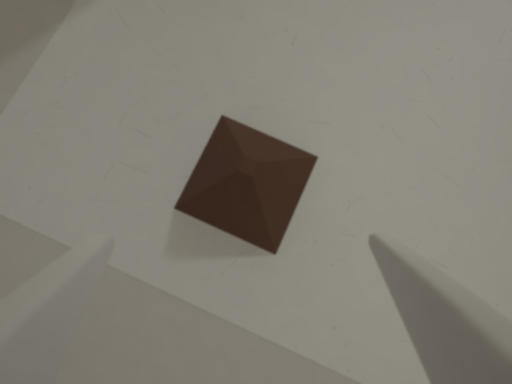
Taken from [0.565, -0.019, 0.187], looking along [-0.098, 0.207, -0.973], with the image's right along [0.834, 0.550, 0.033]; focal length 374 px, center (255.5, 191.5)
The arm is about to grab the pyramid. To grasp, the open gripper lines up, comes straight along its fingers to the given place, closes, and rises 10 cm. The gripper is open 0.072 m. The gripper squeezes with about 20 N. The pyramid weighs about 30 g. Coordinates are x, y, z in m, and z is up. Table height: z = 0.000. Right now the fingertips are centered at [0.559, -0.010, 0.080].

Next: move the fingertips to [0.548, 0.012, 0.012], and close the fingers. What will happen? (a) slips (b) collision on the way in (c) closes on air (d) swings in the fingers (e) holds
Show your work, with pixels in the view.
Open fingertips: [173, 202] and [324, 202]
Their height above the table: 0.012 m
Way in: clear.
The fingers overlap it by 0.006 m from their tips.
They meet a corner or a slope.
That's too steep for friction to hold.
Answer: a
